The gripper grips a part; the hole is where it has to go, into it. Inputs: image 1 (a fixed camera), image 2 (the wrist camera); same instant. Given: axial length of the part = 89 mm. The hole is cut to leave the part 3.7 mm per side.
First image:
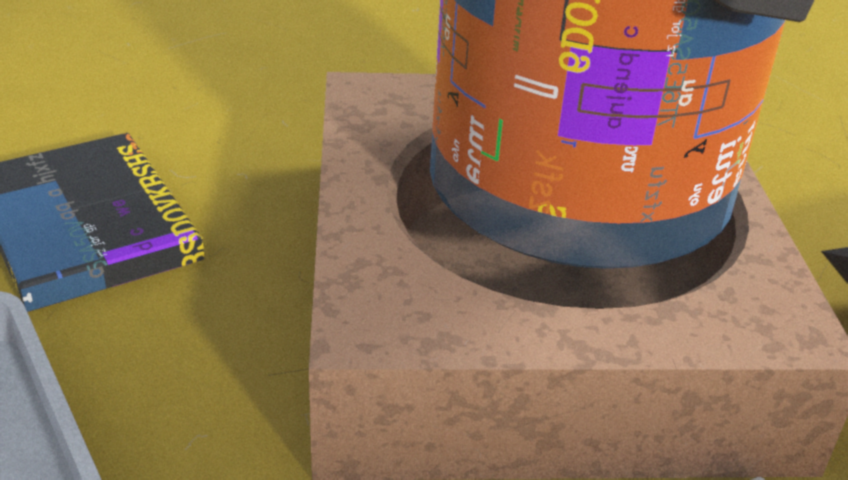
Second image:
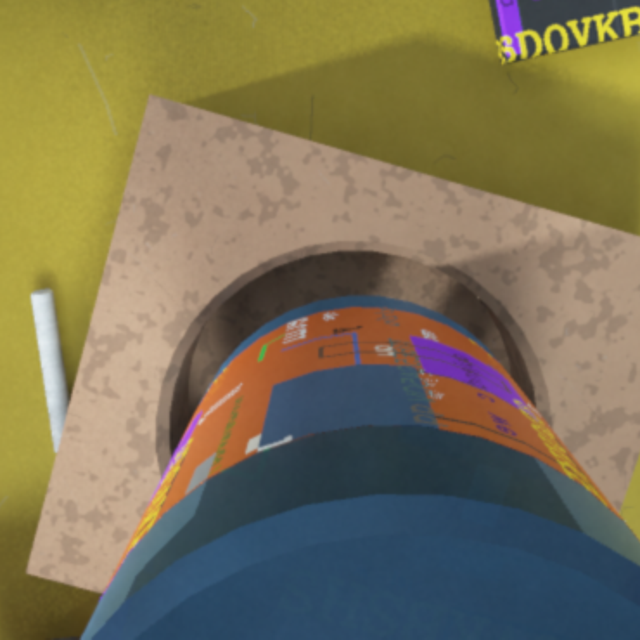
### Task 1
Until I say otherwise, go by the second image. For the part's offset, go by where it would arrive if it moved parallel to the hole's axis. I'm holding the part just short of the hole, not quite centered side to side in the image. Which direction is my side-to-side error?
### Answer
Rightward.
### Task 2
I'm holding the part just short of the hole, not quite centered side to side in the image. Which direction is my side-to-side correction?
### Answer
Leftward.
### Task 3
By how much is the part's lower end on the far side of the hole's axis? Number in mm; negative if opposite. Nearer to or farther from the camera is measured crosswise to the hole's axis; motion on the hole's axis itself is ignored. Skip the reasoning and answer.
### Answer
3.5
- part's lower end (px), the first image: x=579, y=182
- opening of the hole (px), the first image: x=565, y=193
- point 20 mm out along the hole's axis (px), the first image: x=579, y=105
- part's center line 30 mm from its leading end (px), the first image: x=601, y=46
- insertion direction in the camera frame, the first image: [-0.05, 0.81, 0.59]
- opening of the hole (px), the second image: x=354, y=438
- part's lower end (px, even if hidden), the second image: x=361, y=458
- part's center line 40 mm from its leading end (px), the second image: x=374, y=594
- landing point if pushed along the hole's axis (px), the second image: x=360, y=455
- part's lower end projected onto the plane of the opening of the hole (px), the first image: x=578, y=187
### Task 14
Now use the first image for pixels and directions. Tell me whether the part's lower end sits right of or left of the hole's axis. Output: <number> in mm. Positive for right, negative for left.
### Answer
2.3
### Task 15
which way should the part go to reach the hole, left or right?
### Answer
left
